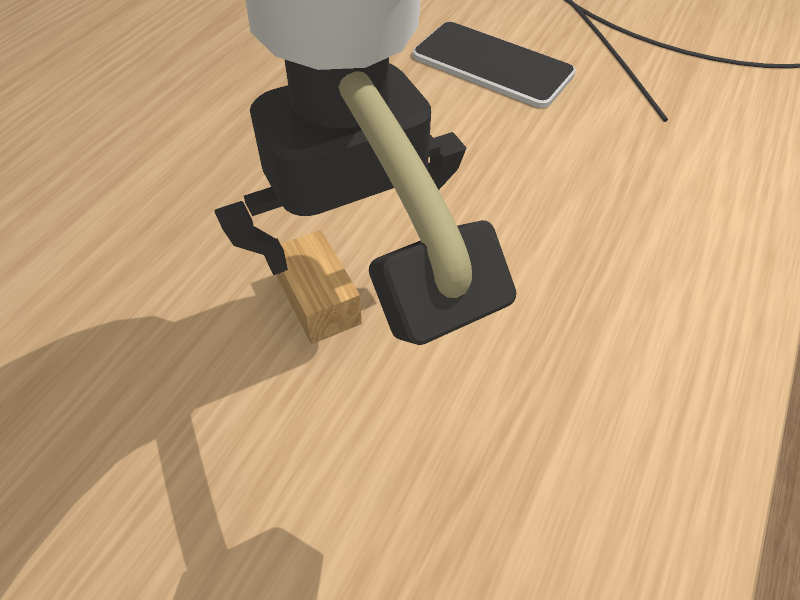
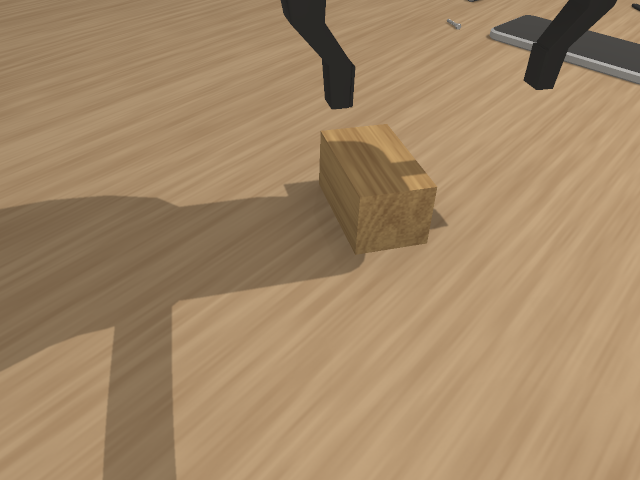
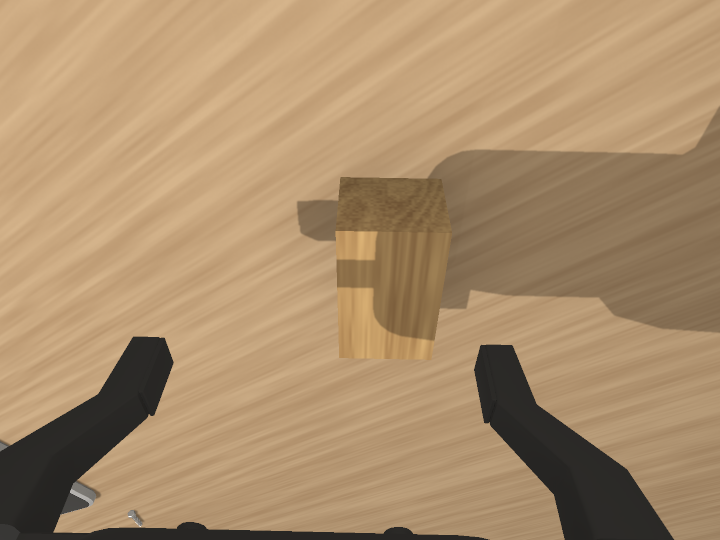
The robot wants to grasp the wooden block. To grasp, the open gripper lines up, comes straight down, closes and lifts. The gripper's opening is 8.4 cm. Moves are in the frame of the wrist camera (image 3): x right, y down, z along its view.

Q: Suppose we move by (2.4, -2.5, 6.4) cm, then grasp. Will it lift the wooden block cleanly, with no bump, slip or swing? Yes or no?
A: Yes

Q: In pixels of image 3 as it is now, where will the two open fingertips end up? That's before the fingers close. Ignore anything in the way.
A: (290, 261) and (500, 266)

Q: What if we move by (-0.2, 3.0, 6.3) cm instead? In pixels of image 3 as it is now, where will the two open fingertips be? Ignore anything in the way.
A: (224, 399) and (434, 404)

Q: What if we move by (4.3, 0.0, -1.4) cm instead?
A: (324, 358) and (666, 366)

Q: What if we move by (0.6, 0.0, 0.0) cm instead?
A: (192, 350) and (499, 356)

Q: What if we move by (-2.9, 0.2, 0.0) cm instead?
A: (63, 358) and (370, 365)

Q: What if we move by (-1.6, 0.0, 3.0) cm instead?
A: (154, 336) and (406, 342)

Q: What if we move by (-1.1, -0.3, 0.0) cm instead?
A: (130, 337) and (437, 344)

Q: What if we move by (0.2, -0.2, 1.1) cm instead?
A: (189, 335) and (473, 342)

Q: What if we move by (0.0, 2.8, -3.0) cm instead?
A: (116, 502) and (509, 511)
